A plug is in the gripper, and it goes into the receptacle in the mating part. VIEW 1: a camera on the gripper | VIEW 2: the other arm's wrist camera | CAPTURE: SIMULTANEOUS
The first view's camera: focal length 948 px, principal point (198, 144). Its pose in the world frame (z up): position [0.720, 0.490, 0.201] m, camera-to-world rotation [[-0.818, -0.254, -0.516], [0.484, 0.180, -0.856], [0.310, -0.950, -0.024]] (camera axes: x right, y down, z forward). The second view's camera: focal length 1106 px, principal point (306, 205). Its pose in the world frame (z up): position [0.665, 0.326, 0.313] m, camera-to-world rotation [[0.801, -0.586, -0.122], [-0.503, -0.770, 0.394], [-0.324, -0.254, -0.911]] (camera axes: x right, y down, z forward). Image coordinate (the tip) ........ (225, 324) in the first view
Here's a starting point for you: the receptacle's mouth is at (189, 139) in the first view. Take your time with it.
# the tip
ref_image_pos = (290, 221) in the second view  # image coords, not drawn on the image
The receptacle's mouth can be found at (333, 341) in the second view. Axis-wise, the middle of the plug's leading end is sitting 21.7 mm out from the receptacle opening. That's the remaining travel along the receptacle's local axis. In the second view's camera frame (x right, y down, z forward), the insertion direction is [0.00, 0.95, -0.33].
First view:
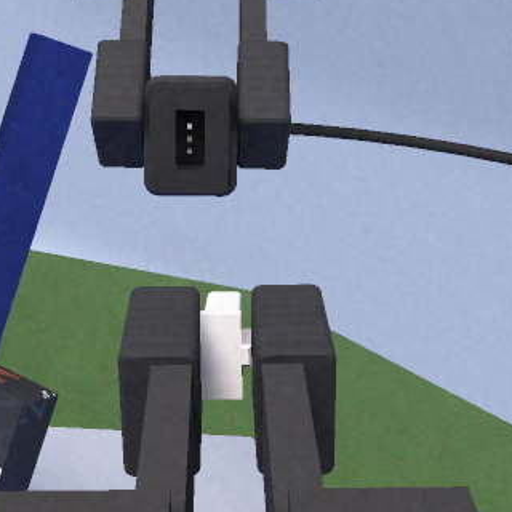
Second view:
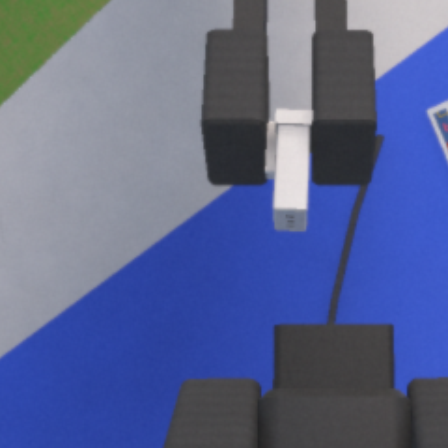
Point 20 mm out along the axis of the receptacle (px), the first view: (184, 150)
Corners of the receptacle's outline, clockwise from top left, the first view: (173, 109), (204, 110), (204, 169), (173, 169)
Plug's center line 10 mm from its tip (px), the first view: (222, 346)
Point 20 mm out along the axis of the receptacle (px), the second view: (332, 171)
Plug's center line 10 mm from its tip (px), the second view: (293, 153)
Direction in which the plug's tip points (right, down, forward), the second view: [-0.04, 0.94, -0.34]
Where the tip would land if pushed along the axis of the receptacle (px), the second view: (289, 379)
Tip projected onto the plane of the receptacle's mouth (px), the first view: (224, 287)
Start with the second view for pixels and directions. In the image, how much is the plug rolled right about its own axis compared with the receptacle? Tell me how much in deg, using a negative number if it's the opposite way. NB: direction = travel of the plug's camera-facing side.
2
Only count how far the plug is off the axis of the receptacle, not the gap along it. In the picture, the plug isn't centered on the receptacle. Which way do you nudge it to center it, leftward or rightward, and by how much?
Rightward, 5.3 mm
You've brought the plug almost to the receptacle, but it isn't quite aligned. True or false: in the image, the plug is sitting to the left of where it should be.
True
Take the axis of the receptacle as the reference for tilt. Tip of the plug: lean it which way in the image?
Right
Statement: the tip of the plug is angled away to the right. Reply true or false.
false
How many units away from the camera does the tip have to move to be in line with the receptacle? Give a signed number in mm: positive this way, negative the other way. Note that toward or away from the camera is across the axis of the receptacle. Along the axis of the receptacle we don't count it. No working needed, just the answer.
-23.7
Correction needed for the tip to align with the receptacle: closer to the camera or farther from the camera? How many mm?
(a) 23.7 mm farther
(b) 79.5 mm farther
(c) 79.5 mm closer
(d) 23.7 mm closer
d
